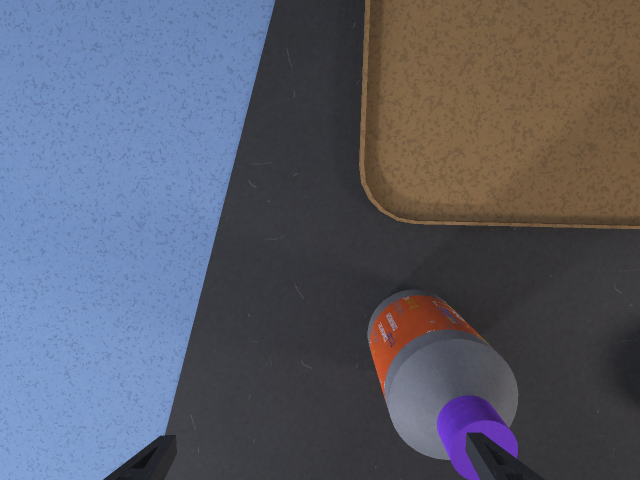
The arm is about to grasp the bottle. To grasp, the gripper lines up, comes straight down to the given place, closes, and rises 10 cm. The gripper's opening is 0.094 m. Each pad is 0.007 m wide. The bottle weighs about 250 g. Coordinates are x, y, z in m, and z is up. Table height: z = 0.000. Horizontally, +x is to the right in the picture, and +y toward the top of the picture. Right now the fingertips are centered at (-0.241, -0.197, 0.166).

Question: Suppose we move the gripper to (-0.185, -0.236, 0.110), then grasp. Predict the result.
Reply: It slips out of the fingers as they lift.
